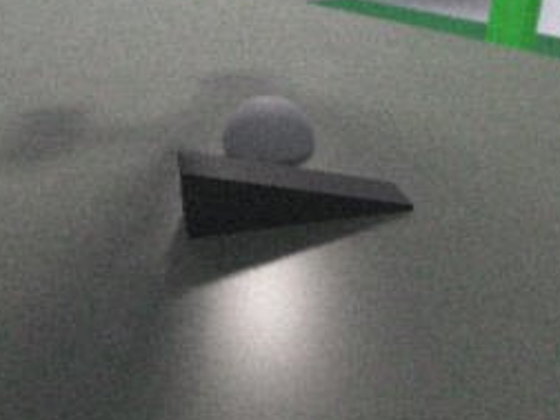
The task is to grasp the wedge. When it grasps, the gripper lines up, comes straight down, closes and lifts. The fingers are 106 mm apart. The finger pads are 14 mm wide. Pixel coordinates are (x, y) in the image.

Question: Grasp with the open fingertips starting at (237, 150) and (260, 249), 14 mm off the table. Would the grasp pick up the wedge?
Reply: Yes.
